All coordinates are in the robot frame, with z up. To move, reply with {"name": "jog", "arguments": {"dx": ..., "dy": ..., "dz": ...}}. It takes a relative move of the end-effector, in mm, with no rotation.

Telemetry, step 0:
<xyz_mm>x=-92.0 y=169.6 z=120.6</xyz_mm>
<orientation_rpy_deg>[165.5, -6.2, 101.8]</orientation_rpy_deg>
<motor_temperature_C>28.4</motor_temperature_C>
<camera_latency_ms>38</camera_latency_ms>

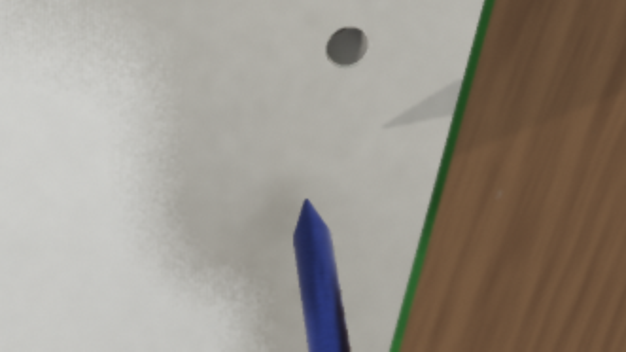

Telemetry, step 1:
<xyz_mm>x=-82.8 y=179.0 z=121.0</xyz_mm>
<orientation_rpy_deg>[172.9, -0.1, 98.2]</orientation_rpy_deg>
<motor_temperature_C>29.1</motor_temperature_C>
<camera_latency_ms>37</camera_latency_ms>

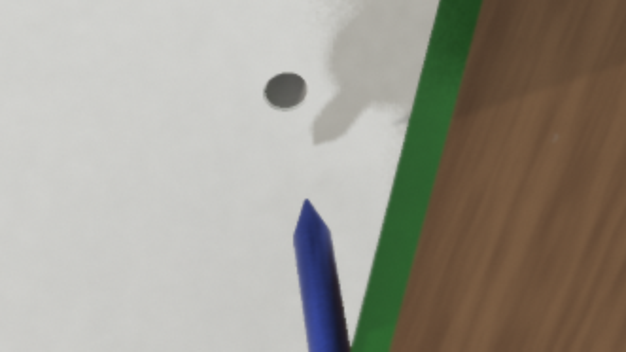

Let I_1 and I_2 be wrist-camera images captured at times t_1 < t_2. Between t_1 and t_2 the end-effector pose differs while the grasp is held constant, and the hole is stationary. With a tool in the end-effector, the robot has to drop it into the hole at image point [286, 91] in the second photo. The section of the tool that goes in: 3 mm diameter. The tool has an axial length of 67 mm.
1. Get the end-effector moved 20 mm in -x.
{"name": "jog", "arguments": {"dx": -20.0, "dy": 0.0, "dz": 0.0}}
